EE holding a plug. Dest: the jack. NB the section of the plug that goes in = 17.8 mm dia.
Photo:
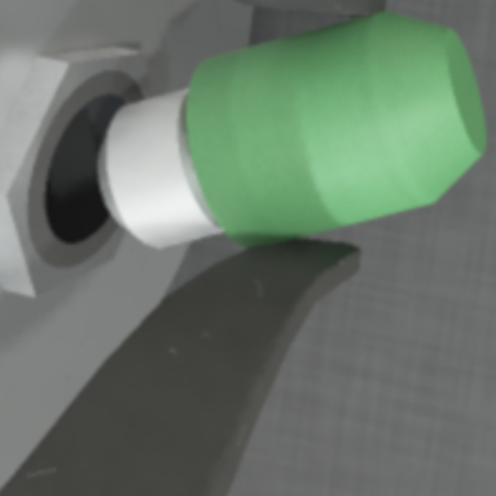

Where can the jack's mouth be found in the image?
[92, 168]
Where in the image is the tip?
[128, 180]
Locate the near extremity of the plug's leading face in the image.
[98, 175]
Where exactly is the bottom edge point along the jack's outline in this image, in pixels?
[68, 244]
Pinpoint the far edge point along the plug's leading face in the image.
[155, 184]
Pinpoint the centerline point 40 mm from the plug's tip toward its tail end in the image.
[441, 97]
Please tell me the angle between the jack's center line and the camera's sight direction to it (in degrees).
60.7°
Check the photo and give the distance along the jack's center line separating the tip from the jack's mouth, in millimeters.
4.7 mm
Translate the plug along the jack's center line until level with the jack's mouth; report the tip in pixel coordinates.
[92, 172]
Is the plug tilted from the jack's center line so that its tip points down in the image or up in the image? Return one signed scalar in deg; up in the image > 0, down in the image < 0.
-25.1
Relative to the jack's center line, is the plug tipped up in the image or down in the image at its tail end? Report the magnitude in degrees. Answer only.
Up, 25.1°
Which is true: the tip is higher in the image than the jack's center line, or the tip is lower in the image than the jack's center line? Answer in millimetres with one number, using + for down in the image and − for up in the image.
0.5
